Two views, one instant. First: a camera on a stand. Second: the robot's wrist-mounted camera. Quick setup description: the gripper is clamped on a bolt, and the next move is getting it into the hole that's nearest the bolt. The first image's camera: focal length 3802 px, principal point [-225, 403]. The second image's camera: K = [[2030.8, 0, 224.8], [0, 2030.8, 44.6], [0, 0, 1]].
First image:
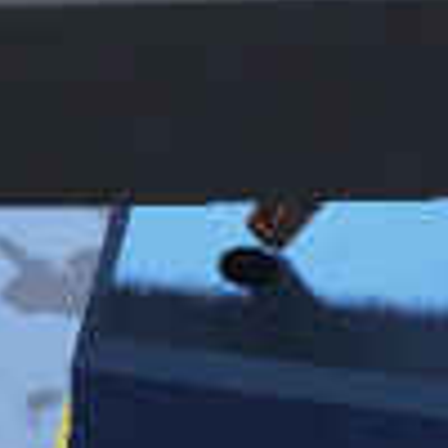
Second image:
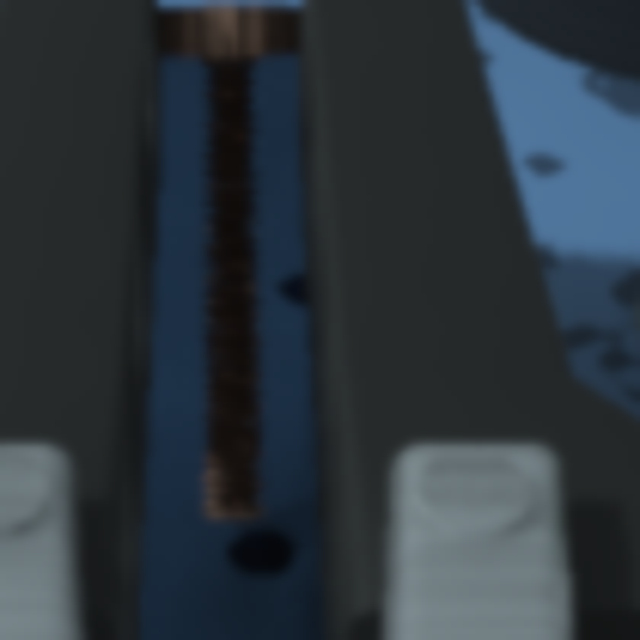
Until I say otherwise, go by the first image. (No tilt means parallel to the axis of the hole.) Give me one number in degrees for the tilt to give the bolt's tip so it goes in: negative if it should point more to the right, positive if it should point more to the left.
-31°
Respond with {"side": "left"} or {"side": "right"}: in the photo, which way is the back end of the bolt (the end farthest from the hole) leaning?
{"side": "right"}
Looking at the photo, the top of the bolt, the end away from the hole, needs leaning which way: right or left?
left
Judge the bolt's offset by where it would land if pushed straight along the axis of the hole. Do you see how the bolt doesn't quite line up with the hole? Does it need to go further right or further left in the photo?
It needs to go further left.
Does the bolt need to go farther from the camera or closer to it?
Closer to the camera, by 1.8 mm.
